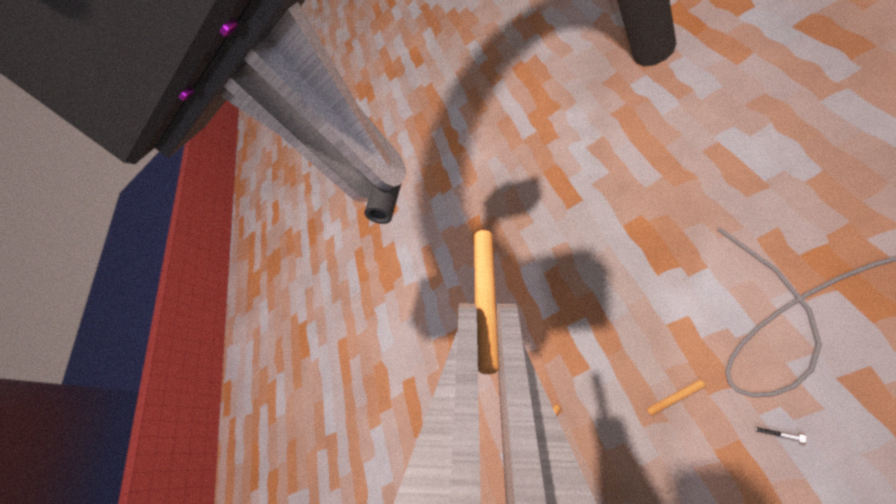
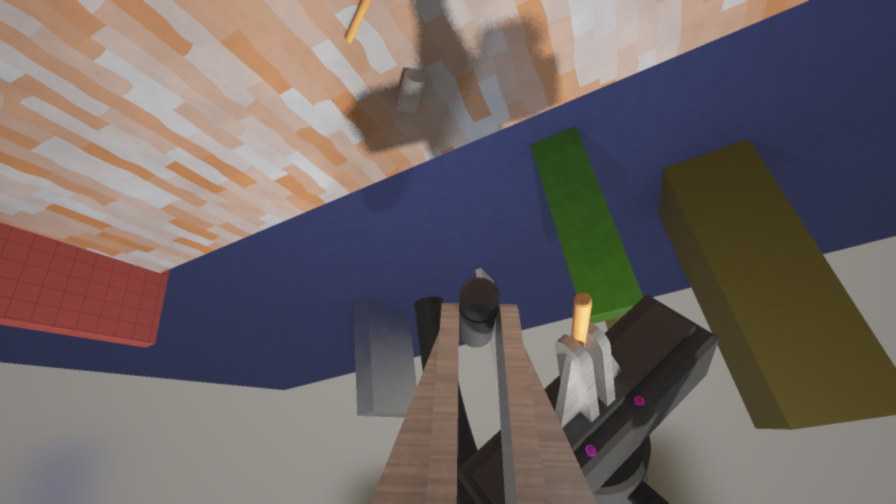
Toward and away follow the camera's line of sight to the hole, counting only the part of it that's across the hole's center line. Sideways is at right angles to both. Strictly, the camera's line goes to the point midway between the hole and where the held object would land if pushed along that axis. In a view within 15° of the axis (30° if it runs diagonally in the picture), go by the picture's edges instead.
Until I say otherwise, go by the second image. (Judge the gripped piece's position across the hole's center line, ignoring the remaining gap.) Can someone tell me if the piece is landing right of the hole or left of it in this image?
It's landing right of it.
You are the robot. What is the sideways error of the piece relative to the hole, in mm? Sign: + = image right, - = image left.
+27 mm
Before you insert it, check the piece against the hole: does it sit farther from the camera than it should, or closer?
Farther
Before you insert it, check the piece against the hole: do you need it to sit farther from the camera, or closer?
Closer
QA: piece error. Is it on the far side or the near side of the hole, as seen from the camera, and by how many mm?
Far side, 30 mm
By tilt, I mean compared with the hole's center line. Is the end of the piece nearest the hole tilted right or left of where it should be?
left
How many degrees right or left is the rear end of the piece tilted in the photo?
11° right.
